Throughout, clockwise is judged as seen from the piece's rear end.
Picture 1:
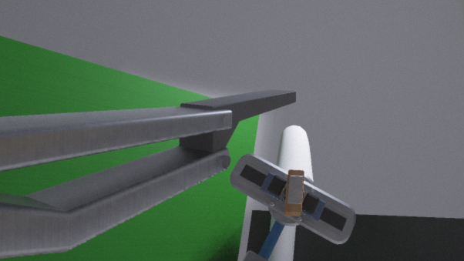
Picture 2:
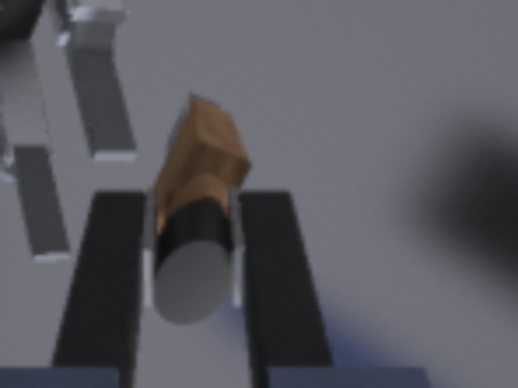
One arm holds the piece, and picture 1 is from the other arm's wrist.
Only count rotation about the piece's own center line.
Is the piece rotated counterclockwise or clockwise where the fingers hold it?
clockwise

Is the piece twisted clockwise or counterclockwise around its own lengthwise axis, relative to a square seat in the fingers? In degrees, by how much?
24 deg clockwise

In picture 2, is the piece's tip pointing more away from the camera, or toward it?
away
